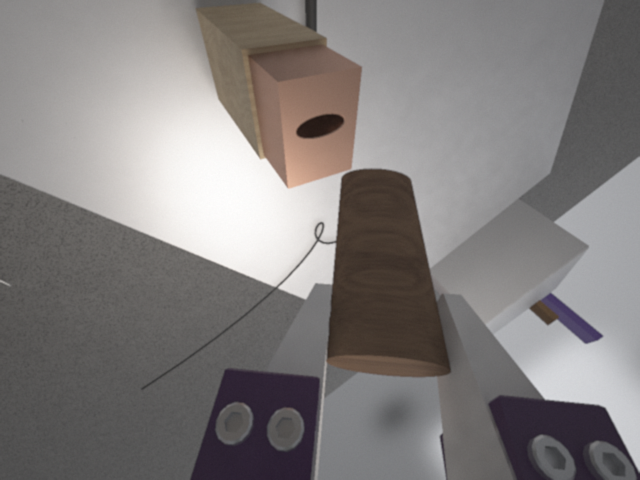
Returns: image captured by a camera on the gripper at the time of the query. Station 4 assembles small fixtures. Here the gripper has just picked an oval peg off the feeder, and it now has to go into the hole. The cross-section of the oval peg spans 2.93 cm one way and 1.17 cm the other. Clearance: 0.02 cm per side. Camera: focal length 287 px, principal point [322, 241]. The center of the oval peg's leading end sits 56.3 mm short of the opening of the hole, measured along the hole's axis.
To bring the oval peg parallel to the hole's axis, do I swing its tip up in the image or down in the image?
Down

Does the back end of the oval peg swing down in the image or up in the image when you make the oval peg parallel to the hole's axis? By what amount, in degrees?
Up, 22°

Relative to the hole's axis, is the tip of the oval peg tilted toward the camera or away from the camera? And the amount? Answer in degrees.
Away, 26°

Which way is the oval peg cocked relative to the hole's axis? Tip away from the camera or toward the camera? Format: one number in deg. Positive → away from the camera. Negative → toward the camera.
26

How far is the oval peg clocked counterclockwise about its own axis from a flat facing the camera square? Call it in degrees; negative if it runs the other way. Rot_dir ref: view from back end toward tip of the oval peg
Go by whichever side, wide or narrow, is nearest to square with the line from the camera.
-11

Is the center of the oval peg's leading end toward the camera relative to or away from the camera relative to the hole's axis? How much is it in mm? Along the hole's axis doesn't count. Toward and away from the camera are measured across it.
Toward, 4.7 mm

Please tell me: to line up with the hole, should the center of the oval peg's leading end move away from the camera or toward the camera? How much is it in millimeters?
Away, 4.7 mm
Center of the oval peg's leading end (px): [376, 180]
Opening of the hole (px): [321, 126]
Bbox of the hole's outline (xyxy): [297, 114, 344, 138]
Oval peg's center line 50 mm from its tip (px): [381, 276]
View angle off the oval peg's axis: 35°
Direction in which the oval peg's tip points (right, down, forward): [0.09, -0.72, 0.69]
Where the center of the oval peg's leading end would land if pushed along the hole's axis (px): [314, 123]
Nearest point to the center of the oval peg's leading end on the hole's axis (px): [382, 183]
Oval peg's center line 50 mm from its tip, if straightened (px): [467, 265]
